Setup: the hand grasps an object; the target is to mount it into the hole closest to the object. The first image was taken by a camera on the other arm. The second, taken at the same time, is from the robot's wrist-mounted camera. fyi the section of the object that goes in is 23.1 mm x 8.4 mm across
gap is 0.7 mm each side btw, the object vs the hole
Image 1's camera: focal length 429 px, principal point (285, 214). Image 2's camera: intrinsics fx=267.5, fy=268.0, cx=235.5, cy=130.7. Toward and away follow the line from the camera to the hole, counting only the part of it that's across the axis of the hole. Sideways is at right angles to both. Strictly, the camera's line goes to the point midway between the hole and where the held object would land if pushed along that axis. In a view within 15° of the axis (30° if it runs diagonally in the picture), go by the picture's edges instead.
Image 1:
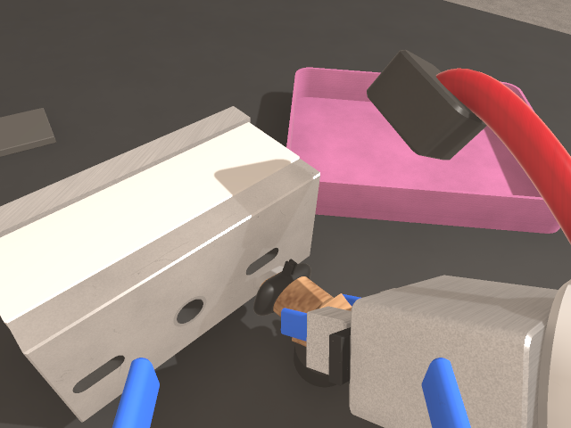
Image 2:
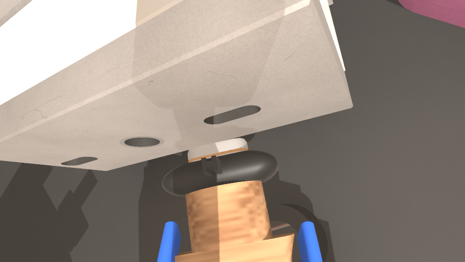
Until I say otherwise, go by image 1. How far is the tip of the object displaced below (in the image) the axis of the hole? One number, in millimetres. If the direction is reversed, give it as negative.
4.0

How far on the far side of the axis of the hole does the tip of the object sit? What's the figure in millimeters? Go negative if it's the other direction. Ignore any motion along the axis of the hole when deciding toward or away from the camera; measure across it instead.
-5.5

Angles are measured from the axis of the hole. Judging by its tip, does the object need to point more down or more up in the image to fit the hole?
up

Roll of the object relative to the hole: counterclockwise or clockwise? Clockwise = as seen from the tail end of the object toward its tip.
clockwise

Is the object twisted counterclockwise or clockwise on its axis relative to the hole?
clockwise

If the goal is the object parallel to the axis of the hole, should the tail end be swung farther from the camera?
no

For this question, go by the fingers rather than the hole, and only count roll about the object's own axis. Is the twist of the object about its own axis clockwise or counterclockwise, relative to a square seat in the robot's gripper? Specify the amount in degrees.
9 degrees counterclockwise
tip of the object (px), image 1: (268, 276)
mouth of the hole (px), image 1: (262, 261)
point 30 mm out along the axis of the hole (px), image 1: (299, 294)
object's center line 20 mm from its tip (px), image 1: (295, 298)
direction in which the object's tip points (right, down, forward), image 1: [-0.74, -0.51, 0.45]
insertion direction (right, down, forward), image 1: [-0.68, -0.54, 0.49]
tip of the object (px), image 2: (216, 145)
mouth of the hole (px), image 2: (231, 115)
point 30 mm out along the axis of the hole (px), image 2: (239, 193)
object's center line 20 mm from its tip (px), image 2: (225, 198)
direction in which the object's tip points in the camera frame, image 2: [-0.17, -0.93, 0.33]
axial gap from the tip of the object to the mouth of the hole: 11.5 mm
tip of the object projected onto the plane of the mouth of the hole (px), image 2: (214, 117)
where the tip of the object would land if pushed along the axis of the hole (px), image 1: (254, 263)

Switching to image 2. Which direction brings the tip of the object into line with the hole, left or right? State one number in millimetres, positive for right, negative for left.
6.8

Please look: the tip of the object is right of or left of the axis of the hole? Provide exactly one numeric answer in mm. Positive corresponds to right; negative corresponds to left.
-6.8
